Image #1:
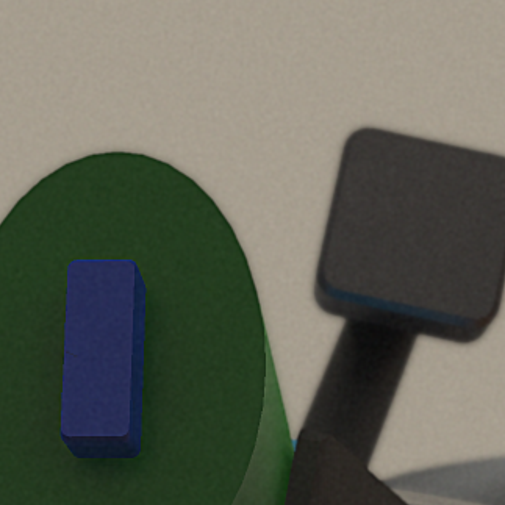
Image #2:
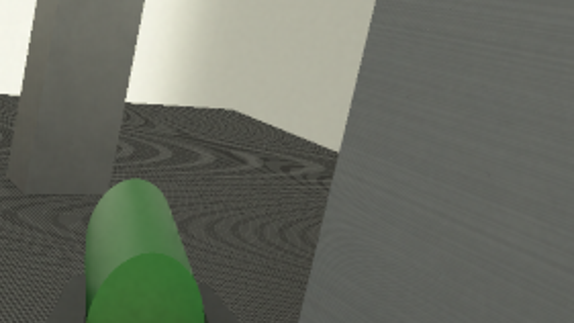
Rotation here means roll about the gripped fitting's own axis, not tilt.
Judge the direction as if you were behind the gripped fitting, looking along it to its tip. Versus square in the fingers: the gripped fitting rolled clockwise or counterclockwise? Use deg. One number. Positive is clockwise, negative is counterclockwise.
10
